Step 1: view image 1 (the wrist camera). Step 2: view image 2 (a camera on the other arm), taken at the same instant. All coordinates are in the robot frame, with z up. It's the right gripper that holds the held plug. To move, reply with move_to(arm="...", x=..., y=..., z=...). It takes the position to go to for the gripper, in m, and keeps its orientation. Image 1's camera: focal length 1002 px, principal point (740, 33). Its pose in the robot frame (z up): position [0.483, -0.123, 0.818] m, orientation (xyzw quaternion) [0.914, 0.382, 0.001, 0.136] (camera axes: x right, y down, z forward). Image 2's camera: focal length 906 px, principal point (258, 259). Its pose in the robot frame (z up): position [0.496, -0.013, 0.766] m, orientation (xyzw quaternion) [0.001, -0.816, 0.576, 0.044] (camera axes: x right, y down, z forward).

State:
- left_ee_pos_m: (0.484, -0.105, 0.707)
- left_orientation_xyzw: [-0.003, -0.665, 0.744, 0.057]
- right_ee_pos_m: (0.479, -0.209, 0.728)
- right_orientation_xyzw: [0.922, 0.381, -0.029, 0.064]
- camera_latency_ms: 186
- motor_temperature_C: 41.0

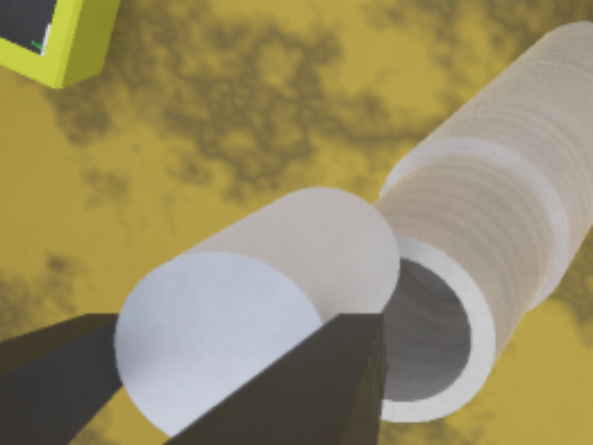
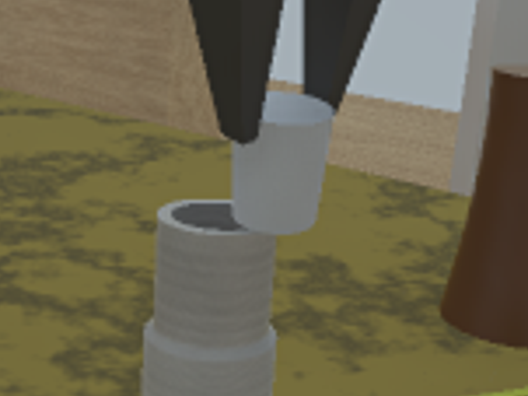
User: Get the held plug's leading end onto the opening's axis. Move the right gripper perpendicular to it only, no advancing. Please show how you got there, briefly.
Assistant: Now at (0.479, -0.209, 0.728)
Move by (0.013, -0.002, 0.000)
x: 0.479 + 0.013 = 0.492
y: -0.209 - 0.002 = -0.211
z: 0.728 + 0.000 = 0.728
Final answer: move_to(arm="right", x=0.492, y=-0.211, z=0.728)
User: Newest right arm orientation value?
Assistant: [0.922, 0.381, -0.029, 0.064]
